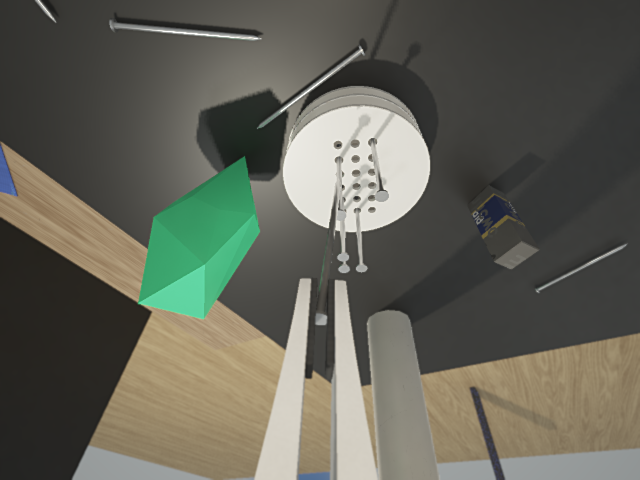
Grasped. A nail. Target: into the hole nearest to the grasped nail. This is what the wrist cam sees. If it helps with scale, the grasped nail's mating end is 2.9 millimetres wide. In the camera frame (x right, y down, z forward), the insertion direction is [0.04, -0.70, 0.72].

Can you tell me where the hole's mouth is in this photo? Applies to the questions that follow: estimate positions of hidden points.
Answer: (337, 145)
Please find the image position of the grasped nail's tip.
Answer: (338, 179)
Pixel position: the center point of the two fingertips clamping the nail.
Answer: (322, 286)
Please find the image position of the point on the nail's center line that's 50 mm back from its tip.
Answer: (328, 252)
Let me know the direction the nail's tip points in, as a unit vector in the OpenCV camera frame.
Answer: [0.12, -0.69, 0.72]
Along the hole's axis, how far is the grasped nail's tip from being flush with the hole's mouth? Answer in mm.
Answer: 38.3 mm
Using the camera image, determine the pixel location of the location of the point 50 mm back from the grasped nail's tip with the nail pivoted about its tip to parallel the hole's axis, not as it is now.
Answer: (339, 254)
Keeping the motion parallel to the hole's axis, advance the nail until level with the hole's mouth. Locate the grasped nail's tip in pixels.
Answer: (338, 141)
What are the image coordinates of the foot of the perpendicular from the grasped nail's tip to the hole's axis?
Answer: (338, 182)
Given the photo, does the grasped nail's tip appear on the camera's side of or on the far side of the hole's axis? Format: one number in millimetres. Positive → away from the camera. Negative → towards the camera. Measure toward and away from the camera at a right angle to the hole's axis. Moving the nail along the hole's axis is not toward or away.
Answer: -2.3
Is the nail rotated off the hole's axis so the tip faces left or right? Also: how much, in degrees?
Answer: Right, 5°
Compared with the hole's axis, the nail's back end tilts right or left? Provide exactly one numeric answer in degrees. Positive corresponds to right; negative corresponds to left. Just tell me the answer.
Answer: -5
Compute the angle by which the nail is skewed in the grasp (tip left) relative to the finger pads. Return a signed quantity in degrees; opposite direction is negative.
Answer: -5
